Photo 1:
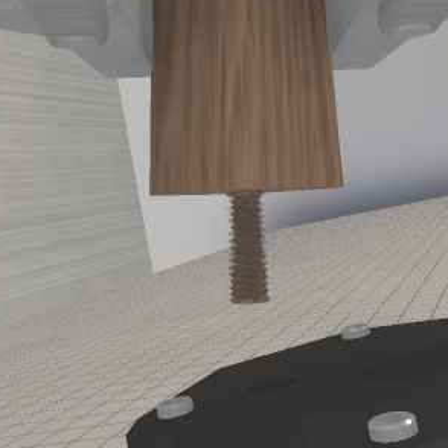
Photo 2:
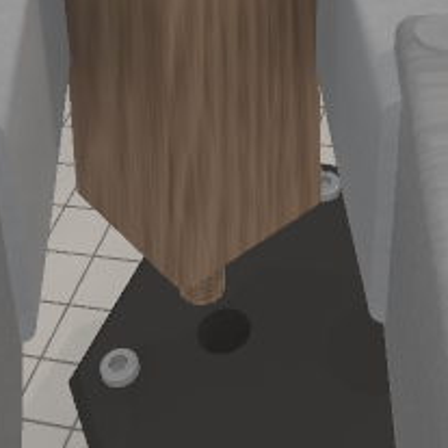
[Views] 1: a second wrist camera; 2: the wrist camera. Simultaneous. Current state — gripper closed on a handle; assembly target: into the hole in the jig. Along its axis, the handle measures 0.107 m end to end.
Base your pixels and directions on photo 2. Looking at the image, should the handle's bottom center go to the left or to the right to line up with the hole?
Right
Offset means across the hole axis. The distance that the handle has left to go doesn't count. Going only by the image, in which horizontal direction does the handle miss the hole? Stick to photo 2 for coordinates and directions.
Leftward
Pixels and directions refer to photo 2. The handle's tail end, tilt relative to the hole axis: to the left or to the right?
Right
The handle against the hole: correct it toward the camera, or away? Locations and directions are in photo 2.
away
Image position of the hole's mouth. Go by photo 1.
(271, 385)
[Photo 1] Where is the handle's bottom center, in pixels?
(249, 301)
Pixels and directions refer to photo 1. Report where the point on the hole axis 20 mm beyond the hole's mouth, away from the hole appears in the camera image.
(243, 249)
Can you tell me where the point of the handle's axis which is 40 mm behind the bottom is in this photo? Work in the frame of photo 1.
(238, 34)
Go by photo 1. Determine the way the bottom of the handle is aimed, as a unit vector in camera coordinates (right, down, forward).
[0.04, 0.98, -0.17]
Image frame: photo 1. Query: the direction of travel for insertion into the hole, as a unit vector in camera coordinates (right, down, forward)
[0.20, 0.97, -0.16]
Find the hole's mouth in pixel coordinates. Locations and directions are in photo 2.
(223, 330)
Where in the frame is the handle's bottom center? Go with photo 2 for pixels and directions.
(201, 287)
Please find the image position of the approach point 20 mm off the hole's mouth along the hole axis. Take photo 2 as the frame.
(194, 224)
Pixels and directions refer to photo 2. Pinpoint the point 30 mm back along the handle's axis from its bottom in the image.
(193, 97)
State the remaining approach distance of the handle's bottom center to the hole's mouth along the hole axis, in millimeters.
13 mm
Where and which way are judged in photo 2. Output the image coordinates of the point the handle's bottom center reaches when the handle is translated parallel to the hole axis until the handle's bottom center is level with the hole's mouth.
(220, 354)
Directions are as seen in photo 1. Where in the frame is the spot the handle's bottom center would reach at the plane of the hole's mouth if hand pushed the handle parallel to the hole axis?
(268, 391)
